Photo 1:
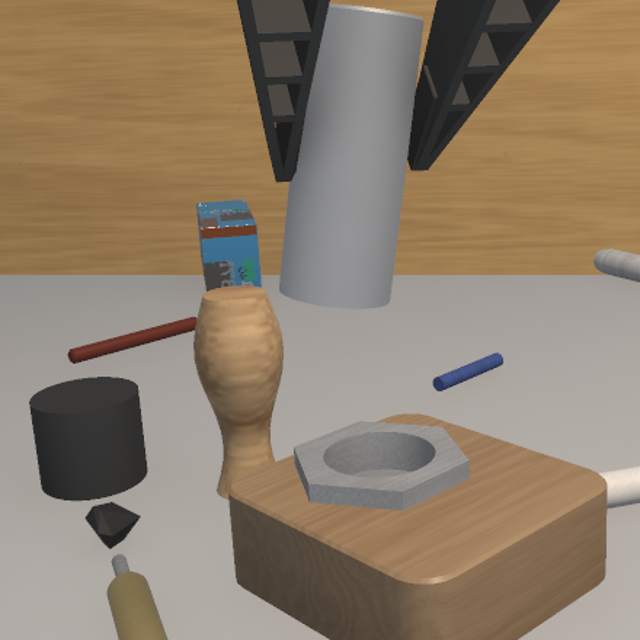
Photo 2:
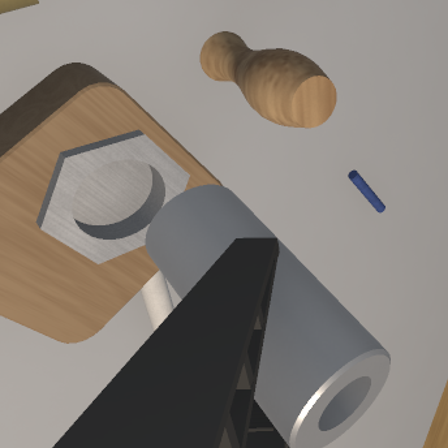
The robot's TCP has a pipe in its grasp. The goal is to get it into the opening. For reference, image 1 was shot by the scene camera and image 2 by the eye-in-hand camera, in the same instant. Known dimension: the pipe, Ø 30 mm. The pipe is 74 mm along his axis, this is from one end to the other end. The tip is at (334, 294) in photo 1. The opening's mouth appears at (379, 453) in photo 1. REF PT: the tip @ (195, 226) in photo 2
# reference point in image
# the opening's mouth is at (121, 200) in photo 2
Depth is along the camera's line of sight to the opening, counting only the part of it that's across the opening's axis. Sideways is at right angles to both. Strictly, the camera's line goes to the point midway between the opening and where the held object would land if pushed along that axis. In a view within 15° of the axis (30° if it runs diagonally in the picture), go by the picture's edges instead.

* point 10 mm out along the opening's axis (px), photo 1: (377, 419)
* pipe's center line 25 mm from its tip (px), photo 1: (344, 202)
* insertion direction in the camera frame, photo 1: [0.04, 0.96, 0.27]
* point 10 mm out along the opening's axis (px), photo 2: (132, 211)
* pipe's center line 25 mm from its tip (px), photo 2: (237, 275)
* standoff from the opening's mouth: 44.3 mm
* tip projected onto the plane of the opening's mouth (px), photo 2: (138, 172)
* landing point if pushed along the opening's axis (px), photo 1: (343, 447)

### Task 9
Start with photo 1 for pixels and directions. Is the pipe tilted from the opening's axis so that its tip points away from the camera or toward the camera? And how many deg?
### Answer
2° toward

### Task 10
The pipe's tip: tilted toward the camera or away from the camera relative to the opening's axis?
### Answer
toward

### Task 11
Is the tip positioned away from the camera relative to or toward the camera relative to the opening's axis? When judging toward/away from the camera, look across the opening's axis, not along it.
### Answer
away

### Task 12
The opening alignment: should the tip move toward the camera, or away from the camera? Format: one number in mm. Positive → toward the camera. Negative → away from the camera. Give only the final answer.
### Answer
5.9

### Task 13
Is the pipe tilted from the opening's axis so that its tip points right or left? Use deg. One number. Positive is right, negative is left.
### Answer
-9

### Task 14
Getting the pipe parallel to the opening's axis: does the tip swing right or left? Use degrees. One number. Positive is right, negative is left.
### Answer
9
